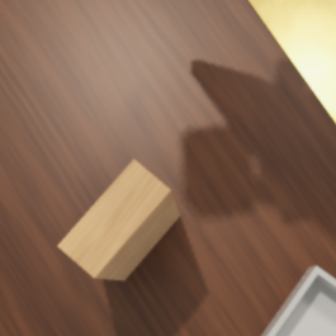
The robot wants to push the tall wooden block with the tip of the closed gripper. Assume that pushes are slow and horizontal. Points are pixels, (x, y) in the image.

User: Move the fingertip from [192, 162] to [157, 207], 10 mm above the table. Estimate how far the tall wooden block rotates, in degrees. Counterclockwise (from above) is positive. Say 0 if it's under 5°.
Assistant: 0
